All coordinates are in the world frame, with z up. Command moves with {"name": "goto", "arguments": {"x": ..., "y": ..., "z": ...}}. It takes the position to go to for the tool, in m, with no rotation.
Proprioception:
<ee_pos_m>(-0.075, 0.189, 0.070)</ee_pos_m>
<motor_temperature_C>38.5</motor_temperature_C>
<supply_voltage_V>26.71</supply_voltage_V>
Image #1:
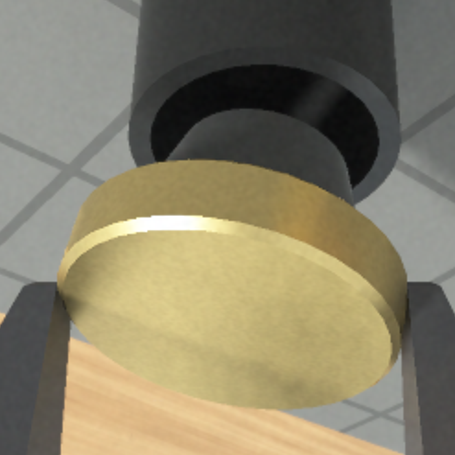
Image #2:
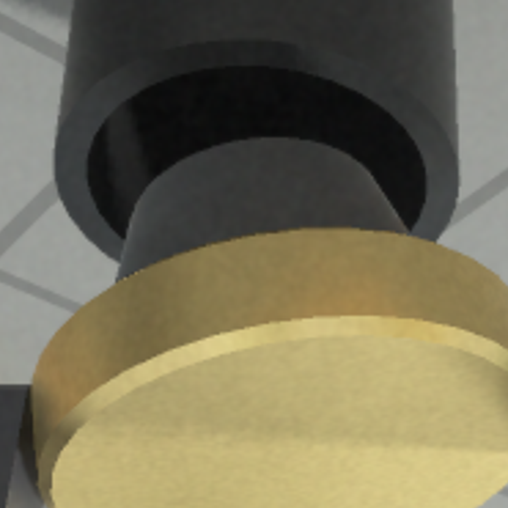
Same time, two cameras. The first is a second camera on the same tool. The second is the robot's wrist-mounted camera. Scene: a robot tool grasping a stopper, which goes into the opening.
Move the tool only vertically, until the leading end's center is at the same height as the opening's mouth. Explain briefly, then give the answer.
Now at (-0.075, 0.189, 0.070)
Move by (0.000, 0.000, -0.004)
x: -0.075 + 0.000 = -0.075
y: 0.189 + 0.000 = 0.189
z: 0.070 - 0.004 = 0.066
Answer: {"name": "goto", "arguments": {"x": -0.075, "y": 0.189, "z": 0.066}}

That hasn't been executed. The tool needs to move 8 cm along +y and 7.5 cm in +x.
{"name": "goto", "arguments": {"x": 0.000, "y": 0.269, "z": 0.070}}
